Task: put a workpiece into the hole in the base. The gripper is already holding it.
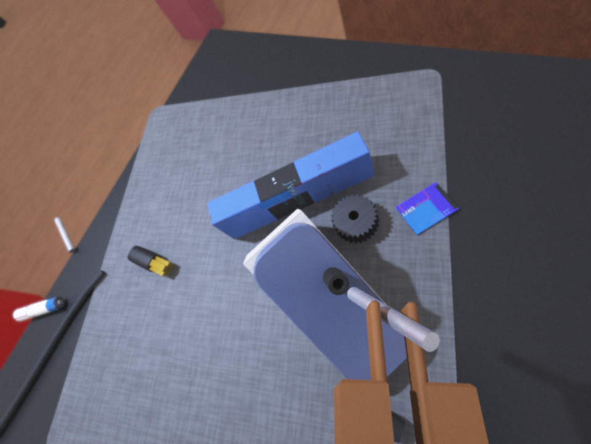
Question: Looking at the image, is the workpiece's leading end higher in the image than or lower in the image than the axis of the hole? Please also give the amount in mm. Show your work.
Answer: Tip at (353, 293), hole at (338, 284)
Gap along the axis ≈ 28.4 mm
Pushed straight in, it lands at (339, 277)
Its miss has a component of 7.6 px toward the top of the picture
Scale that way ≈ 2.04 px/mm
Offset = 7.6 / 2.04 = 3.7 mm
Answer: Higher, 3.7 mm
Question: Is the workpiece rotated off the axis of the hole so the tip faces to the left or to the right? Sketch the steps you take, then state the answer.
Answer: Tip at (353, 293)
30 mm back along its center line: (397, 321)
If it were straight, that would be at (376, 320)
The difference has a component of 21.7 px to the right
At about 3.1 px/mm, that's 21.7 / 3.1 = 7.0 mm
Its rear end leans asin(7.0 / 30) = 13° that way, so its tip points to the left
Answer: Left
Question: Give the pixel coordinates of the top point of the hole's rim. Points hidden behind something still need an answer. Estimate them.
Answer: (338, 278)
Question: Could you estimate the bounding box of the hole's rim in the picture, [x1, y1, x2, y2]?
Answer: [332, 278, 344, 290]
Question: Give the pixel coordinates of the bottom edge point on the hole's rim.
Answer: (338, 290)
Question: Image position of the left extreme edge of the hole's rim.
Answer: (332, 284)
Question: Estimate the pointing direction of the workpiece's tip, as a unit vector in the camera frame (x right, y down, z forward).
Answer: [-0.32, -0.07, 0.95]
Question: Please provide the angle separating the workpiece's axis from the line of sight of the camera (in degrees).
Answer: 32 deg
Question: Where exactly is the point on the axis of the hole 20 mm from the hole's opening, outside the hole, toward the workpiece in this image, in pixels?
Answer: (348, 296)
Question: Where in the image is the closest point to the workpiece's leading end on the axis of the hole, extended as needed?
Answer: (352, 302)
